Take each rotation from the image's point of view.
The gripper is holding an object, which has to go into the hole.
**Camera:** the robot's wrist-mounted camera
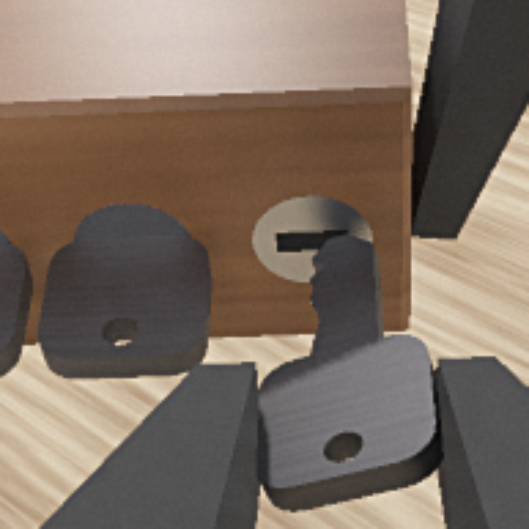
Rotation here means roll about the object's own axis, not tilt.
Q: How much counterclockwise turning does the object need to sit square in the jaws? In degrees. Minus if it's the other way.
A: -17

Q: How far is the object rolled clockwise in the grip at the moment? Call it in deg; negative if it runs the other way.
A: -17
